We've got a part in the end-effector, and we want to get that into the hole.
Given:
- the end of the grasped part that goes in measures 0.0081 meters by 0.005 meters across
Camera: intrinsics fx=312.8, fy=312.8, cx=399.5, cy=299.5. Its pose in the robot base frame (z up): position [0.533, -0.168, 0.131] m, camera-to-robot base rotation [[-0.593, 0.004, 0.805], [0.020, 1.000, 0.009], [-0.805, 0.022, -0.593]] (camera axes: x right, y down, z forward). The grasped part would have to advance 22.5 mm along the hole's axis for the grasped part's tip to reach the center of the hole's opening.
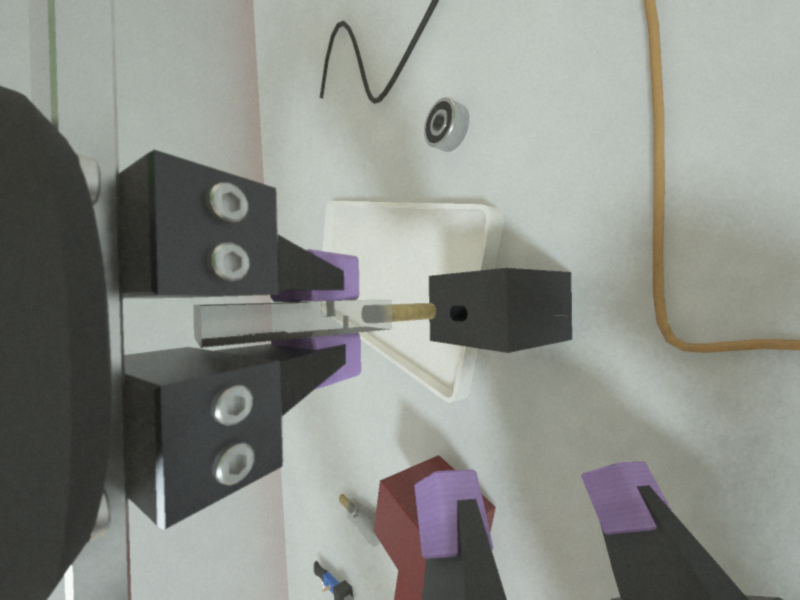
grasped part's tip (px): (427,310)
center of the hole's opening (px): (458,313)
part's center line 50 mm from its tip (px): (256,320)
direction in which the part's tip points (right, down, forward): [0.81, -0.02, 0.59]
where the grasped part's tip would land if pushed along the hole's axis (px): (475,308)
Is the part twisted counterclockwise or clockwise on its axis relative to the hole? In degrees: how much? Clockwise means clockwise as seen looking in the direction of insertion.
0°
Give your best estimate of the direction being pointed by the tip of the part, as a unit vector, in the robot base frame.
[0.00, 0.00, -1.00]
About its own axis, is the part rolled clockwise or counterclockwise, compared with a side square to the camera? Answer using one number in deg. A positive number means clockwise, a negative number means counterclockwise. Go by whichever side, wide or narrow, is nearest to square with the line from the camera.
+3
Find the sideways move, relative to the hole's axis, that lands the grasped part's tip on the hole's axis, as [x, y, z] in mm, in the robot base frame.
[8.2, 2.1, 0.0]
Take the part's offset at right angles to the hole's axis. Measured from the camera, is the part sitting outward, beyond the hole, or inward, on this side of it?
Inward
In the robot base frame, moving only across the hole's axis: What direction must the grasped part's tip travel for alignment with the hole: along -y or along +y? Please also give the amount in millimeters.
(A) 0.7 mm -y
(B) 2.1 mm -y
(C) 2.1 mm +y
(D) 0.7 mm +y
C
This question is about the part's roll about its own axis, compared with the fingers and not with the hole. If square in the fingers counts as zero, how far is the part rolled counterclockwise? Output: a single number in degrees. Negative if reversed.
0
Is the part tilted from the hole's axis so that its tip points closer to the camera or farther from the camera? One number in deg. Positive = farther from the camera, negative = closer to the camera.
0
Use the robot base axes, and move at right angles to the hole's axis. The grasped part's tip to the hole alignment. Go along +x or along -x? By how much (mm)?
+x, 8.2 mm
